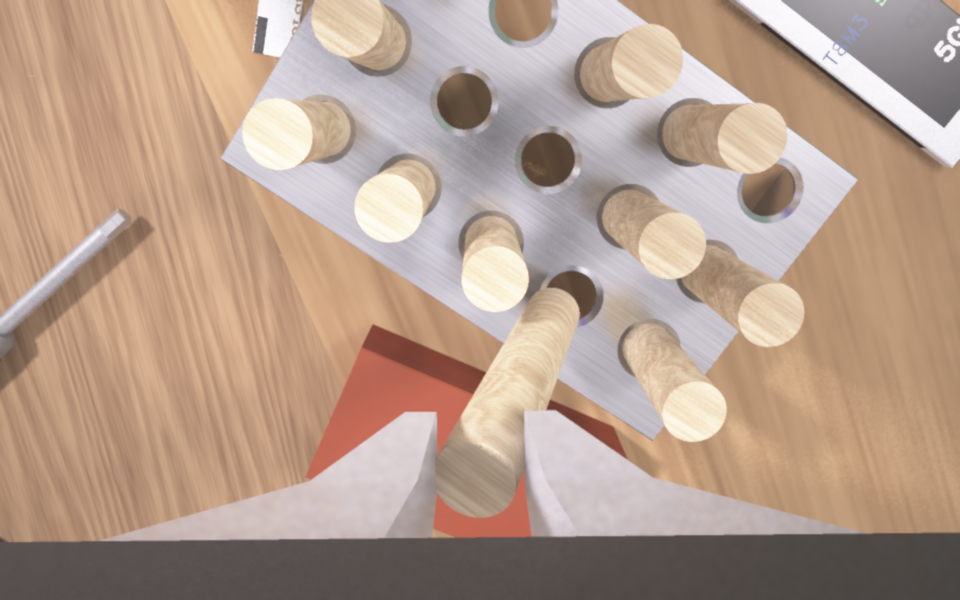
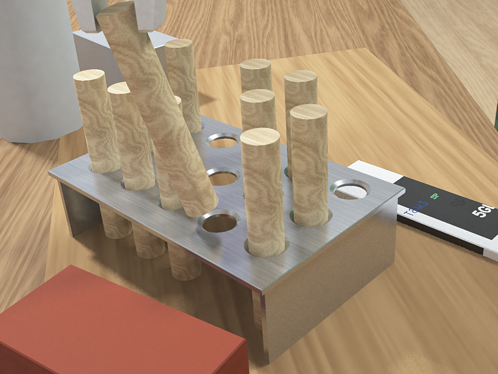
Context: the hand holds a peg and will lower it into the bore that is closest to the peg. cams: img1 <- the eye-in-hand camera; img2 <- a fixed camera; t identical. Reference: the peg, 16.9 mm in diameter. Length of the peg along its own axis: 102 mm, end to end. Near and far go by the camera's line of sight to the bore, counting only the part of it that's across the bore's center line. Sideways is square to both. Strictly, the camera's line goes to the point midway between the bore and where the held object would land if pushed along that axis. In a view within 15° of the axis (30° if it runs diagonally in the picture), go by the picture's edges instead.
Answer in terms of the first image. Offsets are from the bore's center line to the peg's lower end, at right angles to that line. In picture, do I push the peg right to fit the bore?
Yes

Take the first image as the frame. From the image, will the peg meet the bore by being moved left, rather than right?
No
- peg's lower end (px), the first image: [552, 313]
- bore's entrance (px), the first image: [571, 297]
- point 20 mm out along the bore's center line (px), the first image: [579, 312]
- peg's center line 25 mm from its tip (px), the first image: [539, 341]
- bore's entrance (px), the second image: [219, 220]
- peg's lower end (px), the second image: [202, 206]
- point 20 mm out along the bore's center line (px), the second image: [215, 185]
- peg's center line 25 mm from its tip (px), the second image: [183, 163]
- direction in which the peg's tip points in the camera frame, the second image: [0.31, 0.81, 0.50]
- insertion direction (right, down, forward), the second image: [0.06, 0.87, 0.50]
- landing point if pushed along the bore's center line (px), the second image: [204, 223]
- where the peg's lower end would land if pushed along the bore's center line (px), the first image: [549, 305]
